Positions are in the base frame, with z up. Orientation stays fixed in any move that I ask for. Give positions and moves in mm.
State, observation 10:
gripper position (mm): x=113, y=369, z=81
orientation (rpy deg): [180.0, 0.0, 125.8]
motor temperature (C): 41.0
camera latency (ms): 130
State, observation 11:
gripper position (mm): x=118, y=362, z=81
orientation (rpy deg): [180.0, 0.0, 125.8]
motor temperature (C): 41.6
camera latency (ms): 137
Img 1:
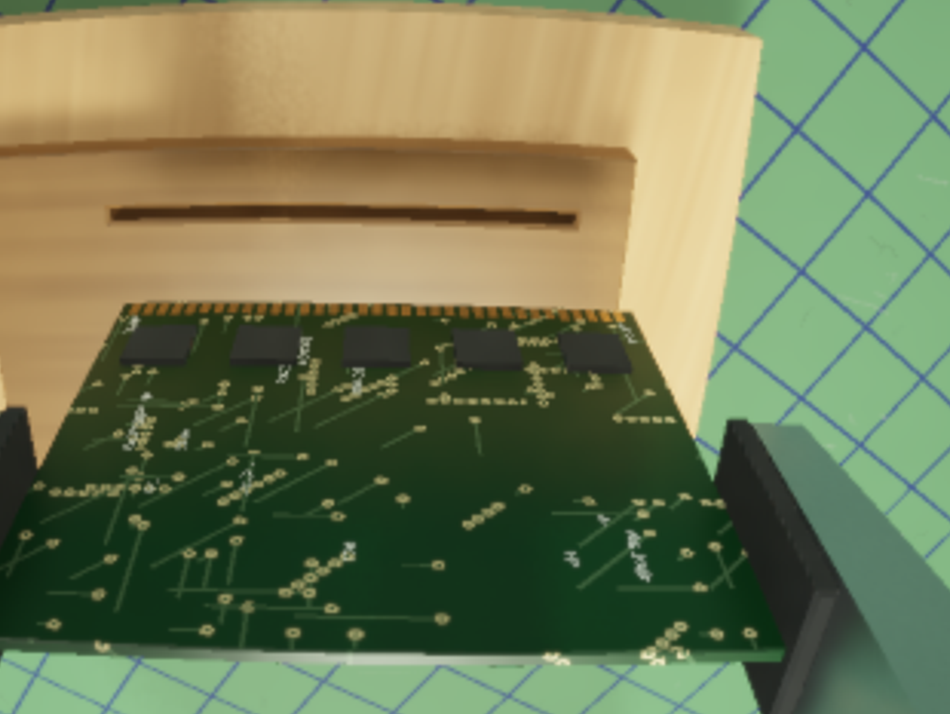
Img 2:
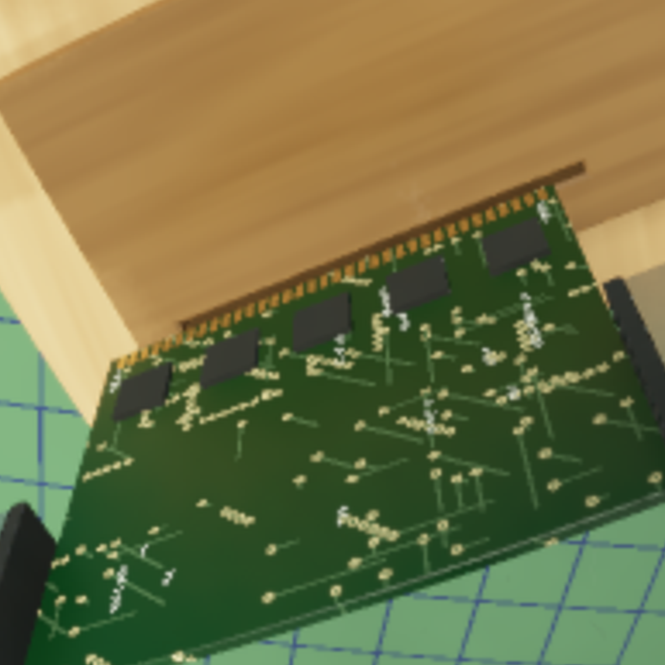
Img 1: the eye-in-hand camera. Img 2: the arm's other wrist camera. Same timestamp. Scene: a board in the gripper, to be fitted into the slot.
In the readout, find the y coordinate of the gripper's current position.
362 mm

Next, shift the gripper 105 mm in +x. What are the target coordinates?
x=223, y=362, z=81

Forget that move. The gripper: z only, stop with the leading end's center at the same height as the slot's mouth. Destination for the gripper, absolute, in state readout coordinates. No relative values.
x=118, y=362, z=63
